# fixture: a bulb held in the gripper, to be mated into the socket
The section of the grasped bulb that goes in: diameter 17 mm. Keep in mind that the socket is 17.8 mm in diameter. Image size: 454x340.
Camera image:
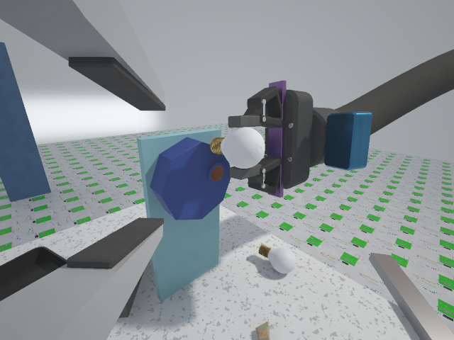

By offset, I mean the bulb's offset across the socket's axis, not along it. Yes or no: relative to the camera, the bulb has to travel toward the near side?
No
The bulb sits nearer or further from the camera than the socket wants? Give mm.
Nearer, 18.8 mm.
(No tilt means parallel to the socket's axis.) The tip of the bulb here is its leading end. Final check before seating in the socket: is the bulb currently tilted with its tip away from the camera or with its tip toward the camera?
It is tilted with its tip 4° away from the camera.
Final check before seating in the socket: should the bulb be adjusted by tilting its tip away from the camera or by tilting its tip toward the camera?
It should be adjusted by tilting its tip 4° toward the camera.
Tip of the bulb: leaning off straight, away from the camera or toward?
Away
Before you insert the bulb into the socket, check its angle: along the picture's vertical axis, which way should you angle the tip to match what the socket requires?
Up
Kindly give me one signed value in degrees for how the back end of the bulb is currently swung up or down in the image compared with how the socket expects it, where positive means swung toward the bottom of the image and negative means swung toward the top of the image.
-8°
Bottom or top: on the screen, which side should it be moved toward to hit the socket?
bottom
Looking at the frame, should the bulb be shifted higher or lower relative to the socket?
Lower
